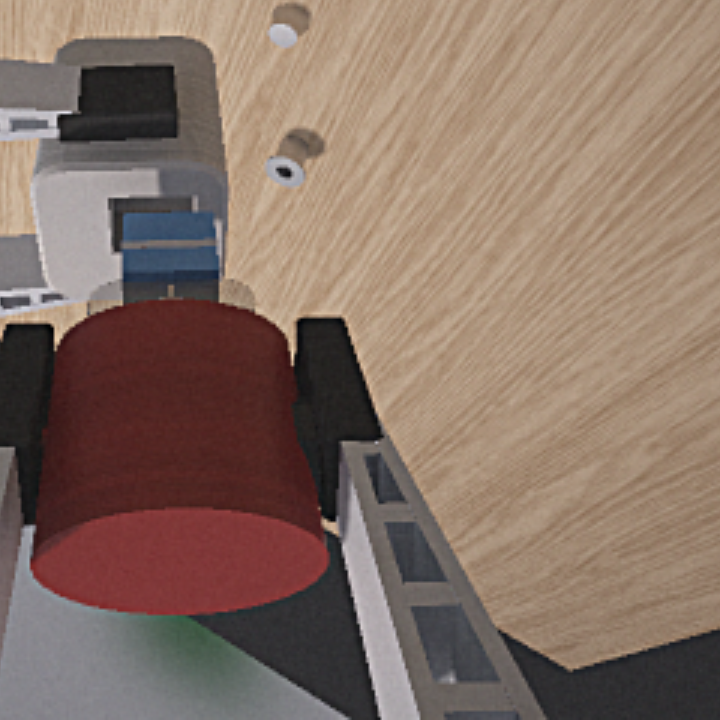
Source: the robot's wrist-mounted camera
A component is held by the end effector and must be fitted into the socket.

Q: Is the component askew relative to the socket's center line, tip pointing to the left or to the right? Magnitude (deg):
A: 0°

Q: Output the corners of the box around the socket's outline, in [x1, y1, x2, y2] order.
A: [107, 196, 196, 254]

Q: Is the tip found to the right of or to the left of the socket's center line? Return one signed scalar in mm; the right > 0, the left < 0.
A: 3.4

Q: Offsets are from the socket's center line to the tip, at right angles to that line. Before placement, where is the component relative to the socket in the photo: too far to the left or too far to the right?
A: It's too far to the right.

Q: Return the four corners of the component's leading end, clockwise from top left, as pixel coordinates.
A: (125, 213), (211, 211), (210, 271), (129, 273)

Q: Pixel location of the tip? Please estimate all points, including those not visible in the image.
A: (169, 243)

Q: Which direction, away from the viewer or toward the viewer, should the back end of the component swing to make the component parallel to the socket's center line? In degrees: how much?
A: Away, 5°

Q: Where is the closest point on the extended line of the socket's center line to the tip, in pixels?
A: (152, 251)

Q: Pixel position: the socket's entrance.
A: (152, 226)

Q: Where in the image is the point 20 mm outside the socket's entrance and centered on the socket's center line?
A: (152, 312)

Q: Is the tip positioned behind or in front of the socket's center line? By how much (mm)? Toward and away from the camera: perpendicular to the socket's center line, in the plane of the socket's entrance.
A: In front, 2.4 mm

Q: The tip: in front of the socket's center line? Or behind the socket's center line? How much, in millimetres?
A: In front, 2.4 mm

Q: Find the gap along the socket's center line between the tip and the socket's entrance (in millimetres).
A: 6.2 mm

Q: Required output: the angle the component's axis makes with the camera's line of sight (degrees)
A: 47°

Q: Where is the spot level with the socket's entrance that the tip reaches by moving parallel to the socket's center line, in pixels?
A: (168, 218)
